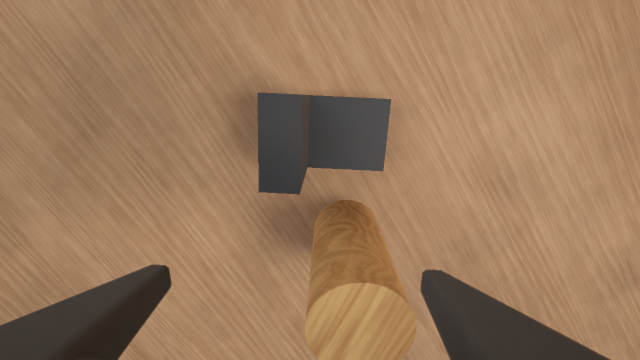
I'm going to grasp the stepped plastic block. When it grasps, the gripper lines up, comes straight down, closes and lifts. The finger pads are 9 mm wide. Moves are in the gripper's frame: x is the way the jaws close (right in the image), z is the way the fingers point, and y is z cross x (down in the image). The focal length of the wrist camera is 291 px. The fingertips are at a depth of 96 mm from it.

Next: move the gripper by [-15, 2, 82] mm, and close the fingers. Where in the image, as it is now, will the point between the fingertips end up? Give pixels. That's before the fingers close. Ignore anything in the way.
[284, 198]

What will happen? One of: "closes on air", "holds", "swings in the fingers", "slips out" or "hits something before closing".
closes on air

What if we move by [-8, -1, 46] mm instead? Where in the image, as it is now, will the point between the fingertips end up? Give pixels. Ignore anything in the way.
[288, 218]

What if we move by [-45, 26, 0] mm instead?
[170, 339]

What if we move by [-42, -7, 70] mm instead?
[232, 191]

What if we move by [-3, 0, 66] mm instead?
[301, 205]

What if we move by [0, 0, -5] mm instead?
[294, 288]

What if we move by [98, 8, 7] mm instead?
[573, 291]

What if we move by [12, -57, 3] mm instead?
[334, 101]
